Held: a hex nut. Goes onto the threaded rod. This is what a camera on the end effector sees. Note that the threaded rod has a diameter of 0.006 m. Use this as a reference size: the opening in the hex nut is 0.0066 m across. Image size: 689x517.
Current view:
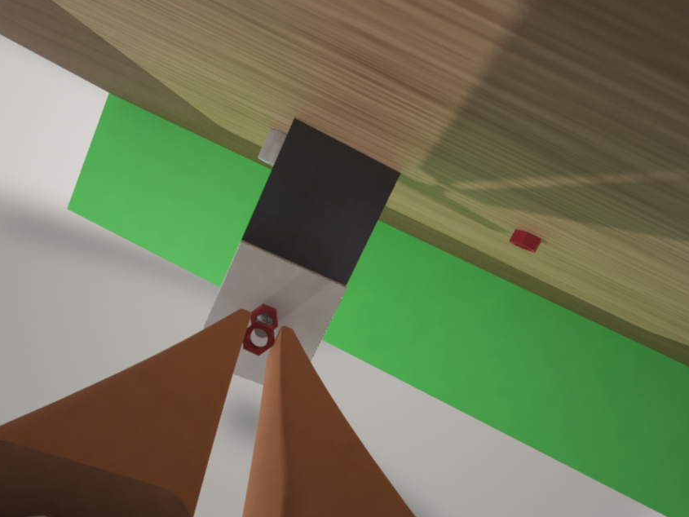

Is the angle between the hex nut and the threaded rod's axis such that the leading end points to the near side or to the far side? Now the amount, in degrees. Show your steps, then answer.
Leading end at [260, 336]
10 mm back along its center line: [253, 341]
If it were straight, that would be at [258, 348]
The difference has a component of 6.0 px to the near side
At about 3.03 px/mm, that's 6.0 / 3.03 = 2.0 mm
Its tail end leans asin(2.0 / 10) = 12° that way, so its leading end points to the far side
Answer: 12 degrees to the far side
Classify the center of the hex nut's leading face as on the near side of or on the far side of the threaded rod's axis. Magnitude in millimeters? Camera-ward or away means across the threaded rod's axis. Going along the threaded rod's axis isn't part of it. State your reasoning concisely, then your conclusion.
Leading end at [260, 336], threaded rod at [262, 330]
Gap along the axis ≈ 3.4 mm
Pushed straight on, it lands at [261, 332]
Its miss has a component of 2.5 px to the far side
Scale that way ≈ 2.74 px/mm
Offset = 2.5 / 2.74 = 0.9 mm
Answer: 0.9 mm to the far side
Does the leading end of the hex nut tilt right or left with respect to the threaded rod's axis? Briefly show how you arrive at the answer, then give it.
Leading end at [260, 336]
10 mm back along its center line: [253, 341]
If it were straight, that would be at [258, 348]
The difference has a component of 5.6 px left
At about 3.25 px/mm, that's 5.6 / 3.25 = 1.7 mm
Its tail end leans asin(1.7 / 10) = 10° that way, so its leading end points right
Answer: Right
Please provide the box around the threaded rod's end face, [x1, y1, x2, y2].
[253, 322, 270, 338]
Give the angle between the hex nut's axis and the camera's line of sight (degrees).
14
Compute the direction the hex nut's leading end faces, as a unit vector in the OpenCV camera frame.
[0.02, 0.03, 1.00]
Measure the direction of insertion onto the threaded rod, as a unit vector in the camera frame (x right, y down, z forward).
[-0.11, -0.20, 0.97]
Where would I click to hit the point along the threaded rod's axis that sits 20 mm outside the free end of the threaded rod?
[257, 354]
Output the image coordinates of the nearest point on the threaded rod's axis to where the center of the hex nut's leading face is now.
[261, 334]
